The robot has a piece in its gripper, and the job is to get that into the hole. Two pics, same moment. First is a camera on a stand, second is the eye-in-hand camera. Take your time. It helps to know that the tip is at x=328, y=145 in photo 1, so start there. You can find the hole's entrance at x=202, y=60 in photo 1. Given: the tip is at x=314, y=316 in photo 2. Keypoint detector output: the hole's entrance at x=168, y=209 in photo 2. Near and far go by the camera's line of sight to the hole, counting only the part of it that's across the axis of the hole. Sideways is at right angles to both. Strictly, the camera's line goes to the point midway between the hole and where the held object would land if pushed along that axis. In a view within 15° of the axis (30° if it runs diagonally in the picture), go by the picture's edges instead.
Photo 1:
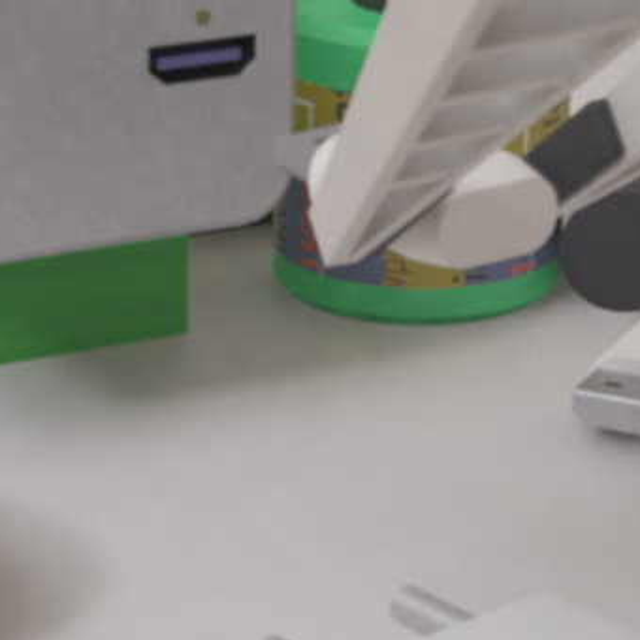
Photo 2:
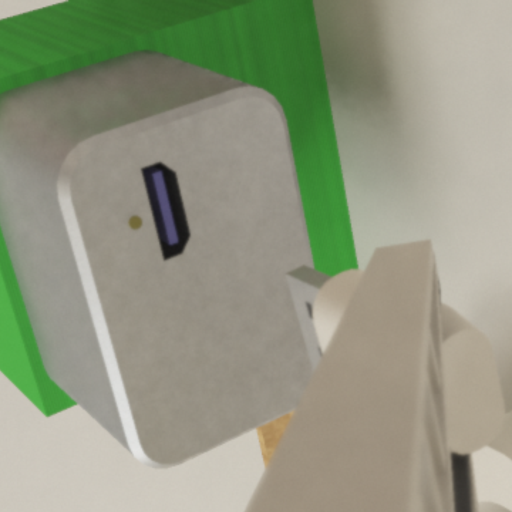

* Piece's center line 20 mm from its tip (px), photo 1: x=432, y=192
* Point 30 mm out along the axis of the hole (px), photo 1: x=318, y=120
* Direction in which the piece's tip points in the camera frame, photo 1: [-0.43, -0.37, 0.83]
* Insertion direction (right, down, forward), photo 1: [-0.37, -0.38, 0.85]
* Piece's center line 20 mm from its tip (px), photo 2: x=406, y=361
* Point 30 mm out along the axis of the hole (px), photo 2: x=271, y=267
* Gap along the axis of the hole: 39 mm
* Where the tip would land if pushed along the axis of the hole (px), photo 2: x=173, y=233
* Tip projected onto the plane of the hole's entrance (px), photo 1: x=173, y=63
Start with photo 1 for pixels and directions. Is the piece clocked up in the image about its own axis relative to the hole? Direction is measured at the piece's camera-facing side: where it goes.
No
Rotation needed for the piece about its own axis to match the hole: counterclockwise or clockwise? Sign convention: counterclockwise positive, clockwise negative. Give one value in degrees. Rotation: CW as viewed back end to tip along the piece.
-3
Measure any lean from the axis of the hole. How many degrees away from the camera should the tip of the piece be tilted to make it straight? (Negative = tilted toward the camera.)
3°
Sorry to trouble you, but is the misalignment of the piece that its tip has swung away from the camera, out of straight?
No
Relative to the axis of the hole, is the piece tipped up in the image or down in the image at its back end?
Up
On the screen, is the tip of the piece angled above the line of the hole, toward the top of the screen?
No
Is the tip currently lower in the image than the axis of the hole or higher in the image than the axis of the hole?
Lower
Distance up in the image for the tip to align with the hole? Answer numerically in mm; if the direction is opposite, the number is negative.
2
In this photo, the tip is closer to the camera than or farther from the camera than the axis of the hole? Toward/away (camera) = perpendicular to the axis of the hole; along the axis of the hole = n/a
Closer
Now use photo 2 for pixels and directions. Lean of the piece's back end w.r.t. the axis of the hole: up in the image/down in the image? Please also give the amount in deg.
3 deg up
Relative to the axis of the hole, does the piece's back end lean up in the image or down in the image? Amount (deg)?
3 deg up
